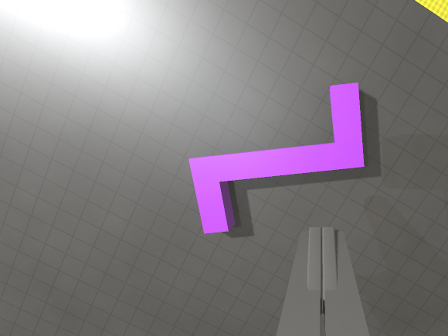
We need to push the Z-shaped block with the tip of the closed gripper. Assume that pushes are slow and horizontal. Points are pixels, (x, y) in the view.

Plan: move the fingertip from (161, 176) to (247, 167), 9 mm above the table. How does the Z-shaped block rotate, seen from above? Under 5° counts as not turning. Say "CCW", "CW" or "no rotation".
no rotation
